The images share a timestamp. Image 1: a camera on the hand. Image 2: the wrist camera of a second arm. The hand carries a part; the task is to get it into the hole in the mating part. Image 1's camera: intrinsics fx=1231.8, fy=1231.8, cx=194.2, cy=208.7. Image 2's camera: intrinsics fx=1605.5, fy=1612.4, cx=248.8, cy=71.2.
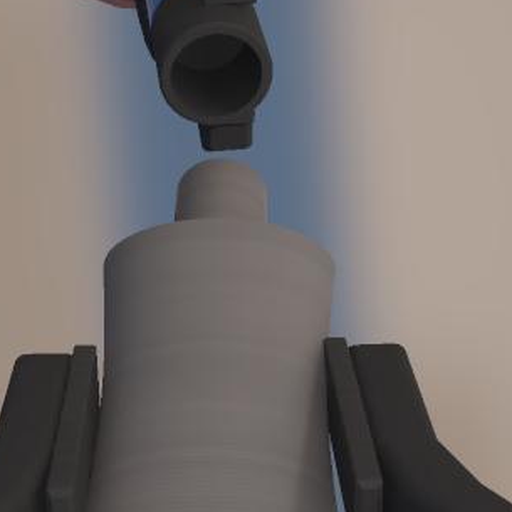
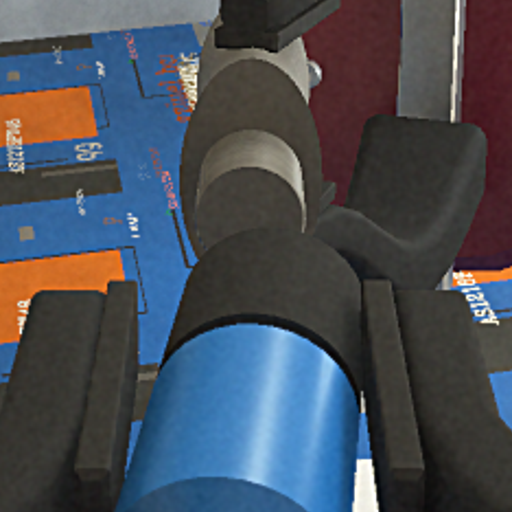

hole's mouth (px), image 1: [216, 76]
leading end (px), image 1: [221, 192]
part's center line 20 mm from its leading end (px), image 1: [217, 315]
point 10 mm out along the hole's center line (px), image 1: [225, 114]
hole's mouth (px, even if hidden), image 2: [274, 310]
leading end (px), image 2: [249, 218]
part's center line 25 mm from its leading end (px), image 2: [251, 150]
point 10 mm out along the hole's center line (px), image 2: [285, 253]
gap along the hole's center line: 20 mm
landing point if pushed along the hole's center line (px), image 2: [222, 327]
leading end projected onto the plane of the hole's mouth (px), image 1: [203, 105]
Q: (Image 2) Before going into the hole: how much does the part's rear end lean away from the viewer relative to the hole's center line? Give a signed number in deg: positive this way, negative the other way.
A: 9
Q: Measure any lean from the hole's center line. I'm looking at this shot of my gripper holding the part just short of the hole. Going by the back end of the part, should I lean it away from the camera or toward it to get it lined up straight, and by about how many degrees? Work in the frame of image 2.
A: Toward the camera, 9°
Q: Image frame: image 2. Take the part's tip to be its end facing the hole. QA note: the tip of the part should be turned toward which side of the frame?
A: Left
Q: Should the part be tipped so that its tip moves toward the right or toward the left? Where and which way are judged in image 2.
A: Its tip should move toward the left.
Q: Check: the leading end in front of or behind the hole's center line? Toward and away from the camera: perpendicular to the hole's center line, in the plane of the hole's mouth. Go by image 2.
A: behind
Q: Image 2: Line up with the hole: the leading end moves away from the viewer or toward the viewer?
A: toward
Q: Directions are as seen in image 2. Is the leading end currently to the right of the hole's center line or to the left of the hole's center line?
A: left
